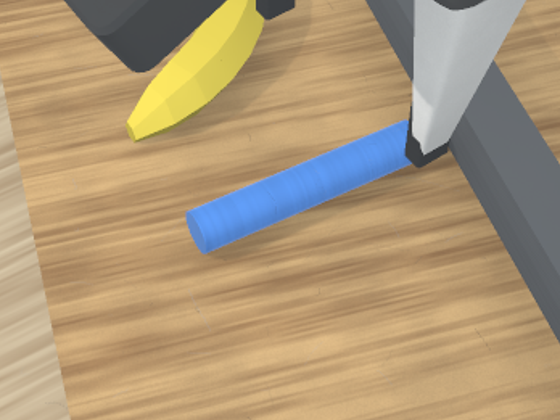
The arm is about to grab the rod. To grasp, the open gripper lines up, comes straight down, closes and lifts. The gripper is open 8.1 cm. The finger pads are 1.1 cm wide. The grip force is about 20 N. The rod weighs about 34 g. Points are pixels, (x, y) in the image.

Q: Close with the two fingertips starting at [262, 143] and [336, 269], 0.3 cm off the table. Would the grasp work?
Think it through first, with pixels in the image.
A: Way in: clear.
The fingers overlap it by 1.7 cm from their tips.
Width at the pads: 2.1 cm
Once gripped, the pads press on it head-on.
Weight: about 34 g
Center of mass: [307, 185], 0.6 cm horizontally from the middle of where it's gripped
The pads can hold that.
Answer: Yes.
